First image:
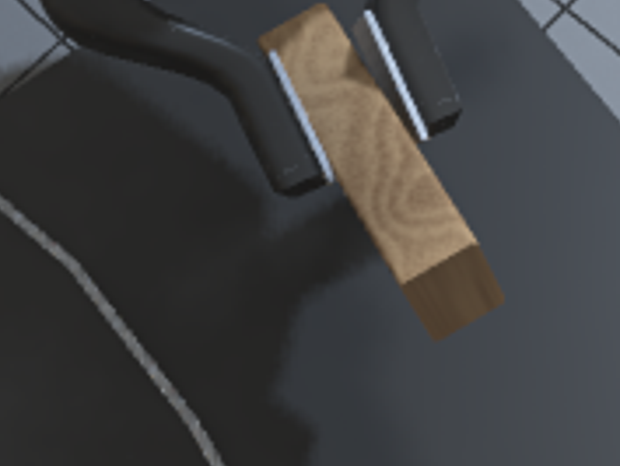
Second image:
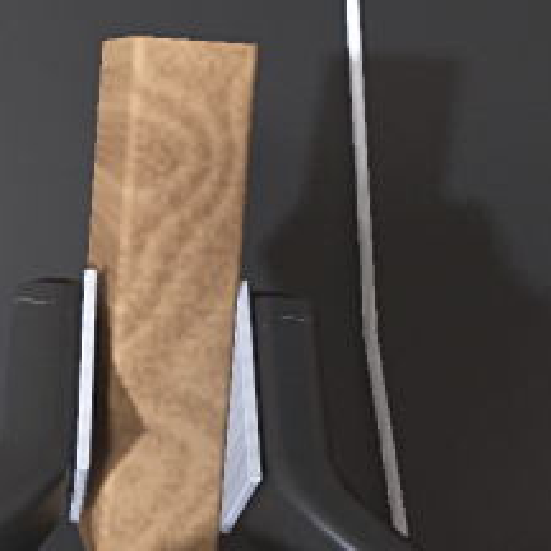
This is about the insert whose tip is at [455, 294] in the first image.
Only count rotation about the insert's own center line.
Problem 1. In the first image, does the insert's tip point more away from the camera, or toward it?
toward
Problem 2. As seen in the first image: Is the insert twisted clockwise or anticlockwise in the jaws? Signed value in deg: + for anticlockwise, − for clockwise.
9
